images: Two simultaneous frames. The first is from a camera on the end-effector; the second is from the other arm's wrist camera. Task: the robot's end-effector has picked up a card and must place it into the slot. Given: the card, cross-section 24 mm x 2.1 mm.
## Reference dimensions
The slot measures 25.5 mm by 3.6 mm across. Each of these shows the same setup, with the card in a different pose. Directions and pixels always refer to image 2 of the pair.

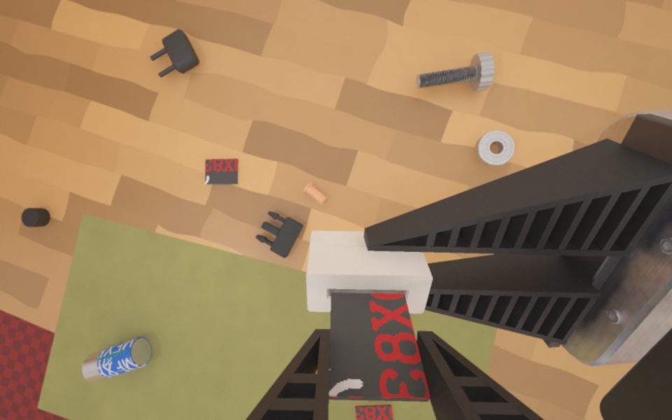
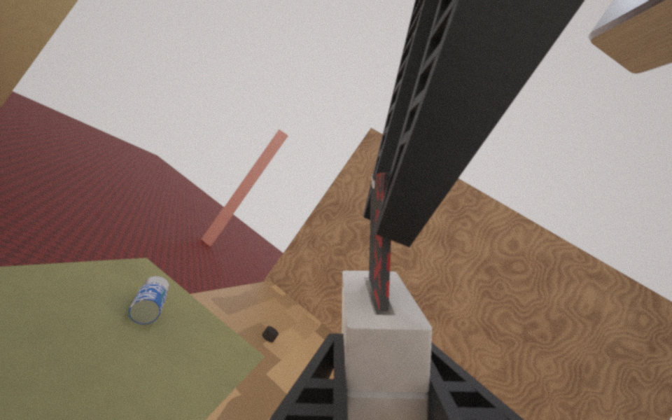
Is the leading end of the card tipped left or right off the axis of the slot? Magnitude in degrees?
0 degrees

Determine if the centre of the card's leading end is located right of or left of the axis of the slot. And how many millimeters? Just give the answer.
0 mm

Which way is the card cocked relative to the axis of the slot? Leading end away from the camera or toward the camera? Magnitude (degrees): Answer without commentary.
0 degrees

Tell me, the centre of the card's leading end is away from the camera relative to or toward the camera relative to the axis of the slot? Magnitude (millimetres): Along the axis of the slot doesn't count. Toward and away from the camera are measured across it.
0 mm

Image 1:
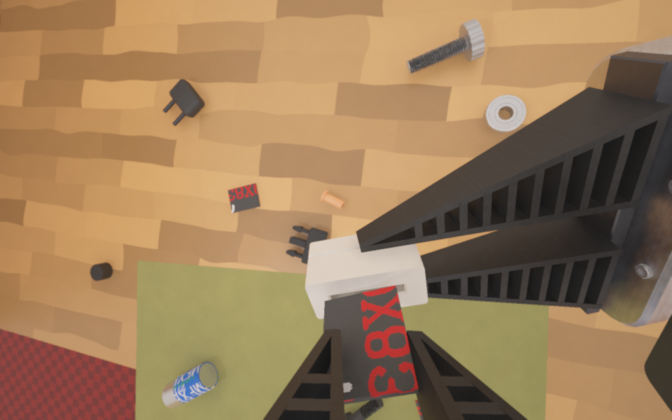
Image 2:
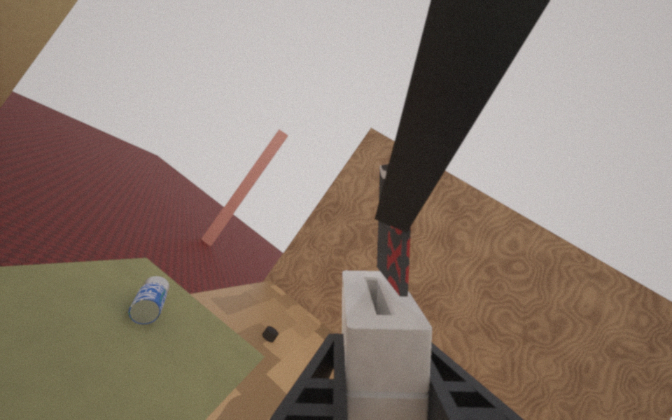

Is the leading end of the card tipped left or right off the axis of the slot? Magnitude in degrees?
0 degrees

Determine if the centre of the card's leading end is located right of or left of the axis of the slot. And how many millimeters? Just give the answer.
3 mm right

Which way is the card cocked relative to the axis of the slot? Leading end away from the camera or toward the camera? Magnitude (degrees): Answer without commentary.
0 degrees

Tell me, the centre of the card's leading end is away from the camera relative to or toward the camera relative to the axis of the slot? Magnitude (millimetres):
3 mm away

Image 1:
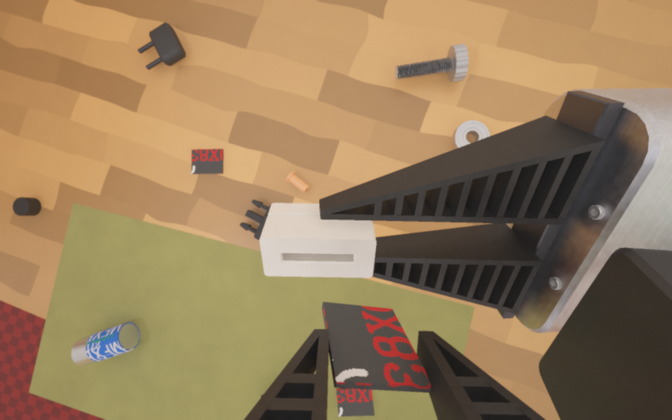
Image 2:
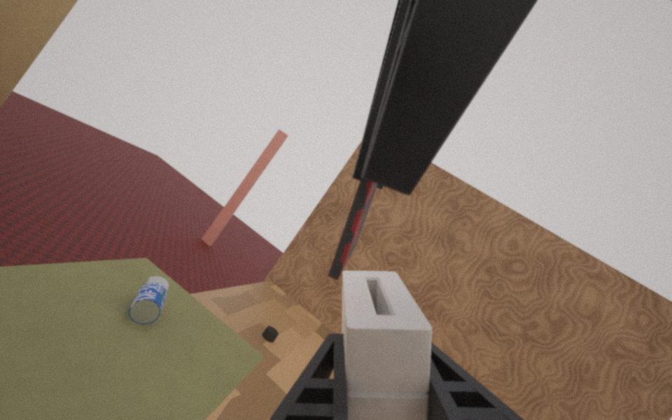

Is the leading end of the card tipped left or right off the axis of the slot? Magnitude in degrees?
17 degrees left

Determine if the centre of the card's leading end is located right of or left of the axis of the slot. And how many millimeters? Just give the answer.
8 mm left

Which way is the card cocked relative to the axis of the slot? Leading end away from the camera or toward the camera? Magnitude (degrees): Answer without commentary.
6 degrees away

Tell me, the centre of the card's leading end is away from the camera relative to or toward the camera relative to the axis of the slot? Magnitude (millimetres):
15 mm toward
